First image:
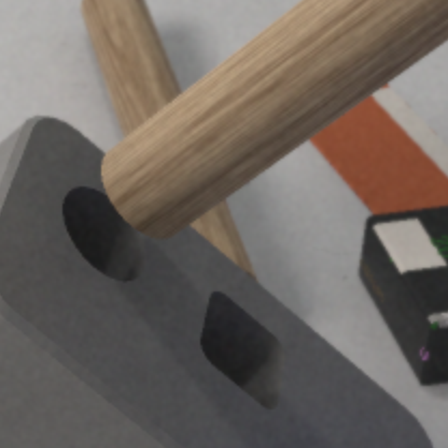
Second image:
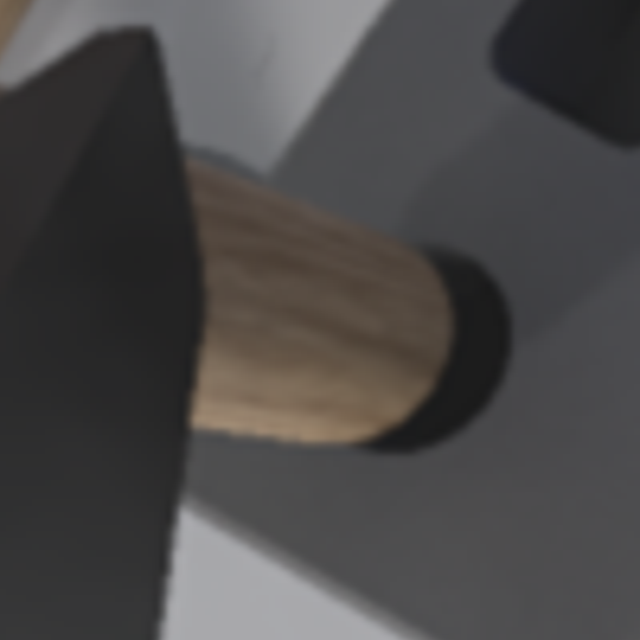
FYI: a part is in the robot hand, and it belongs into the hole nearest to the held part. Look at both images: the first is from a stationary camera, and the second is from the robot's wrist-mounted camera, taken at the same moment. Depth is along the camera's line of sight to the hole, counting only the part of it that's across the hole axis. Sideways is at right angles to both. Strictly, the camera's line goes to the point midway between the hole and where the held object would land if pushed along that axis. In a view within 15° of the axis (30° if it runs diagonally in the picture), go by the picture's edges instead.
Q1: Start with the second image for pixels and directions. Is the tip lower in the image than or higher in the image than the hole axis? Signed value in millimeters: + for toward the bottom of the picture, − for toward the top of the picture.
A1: 0.5
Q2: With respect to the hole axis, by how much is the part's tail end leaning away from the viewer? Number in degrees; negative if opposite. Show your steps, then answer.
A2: If it were straight, the part would be seen about 20° from end-on
It's seen about 17° from end-on
Its tail end leans 20 - 17 = 3° toward the viewer, so its tip points away from the viewer
=> -3
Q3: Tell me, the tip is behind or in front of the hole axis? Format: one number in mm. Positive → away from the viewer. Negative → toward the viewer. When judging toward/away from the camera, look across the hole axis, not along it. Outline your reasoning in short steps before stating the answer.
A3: The second image: tip at x=342, y=335, hole at x=405, y=346
The first image: tip at x=142, y=192, hole at x=104, y=233
Let g be the gap along the axis, d the offset away from the second image's camera, and s the offset downward in the second image
s ≈ 0.5 mm
In the second image it looks 3.7 mm out along the axis: 0.33 g + 0.94 d = 3.7
In the first image it looks 6.5 mm out along the axis: 0.83 g + 0.46 d - 0.3 s = 6.5
Solving: g = 7.2 mm, d = 1.4 mm
=> 1.4
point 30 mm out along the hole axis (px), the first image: x=281, y=96
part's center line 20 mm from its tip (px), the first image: x=259, y=104
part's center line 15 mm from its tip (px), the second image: x=261, y=313
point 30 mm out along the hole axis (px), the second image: x=221, y=288
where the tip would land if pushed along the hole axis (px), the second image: x=382, y=347
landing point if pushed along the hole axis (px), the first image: x=102, y=223
